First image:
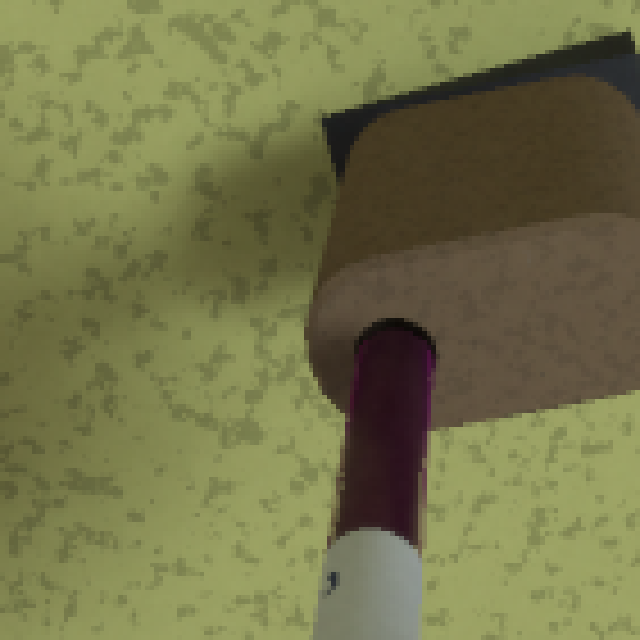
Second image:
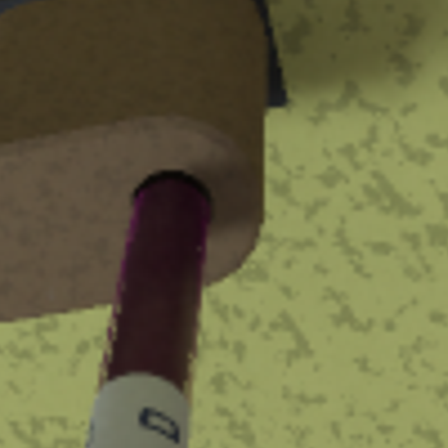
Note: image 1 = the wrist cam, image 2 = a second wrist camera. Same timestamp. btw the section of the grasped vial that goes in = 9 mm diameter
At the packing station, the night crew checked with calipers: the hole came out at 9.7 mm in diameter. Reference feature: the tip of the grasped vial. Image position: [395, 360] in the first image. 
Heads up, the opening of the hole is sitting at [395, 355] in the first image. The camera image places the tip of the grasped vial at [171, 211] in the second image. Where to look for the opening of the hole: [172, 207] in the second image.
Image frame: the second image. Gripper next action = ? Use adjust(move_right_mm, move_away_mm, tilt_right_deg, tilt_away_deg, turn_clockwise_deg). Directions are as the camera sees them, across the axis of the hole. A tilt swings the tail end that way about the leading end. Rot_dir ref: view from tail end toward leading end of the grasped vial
adjust(0.1, 0.0, 0, 0, 0)
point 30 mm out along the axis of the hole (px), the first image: [379, 498]
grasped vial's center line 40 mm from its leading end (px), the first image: [373, 565]
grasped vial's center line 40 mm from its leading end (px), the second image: [142, 411]
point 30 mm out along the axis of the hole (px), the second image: [152, 346]
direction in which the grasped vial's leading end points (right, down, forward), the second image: [-0.02, -0.44, 0.90]
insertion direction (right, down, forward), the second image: [-0.02, -0.44, 0.90]
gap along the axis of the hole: 1.1 mm
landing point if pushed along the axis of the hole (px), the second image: [171, 206]
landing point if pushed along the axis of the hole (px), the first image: [395, 355]

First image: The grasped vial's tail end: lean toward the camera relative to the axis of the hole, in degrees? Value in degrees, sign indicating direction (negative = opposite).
0
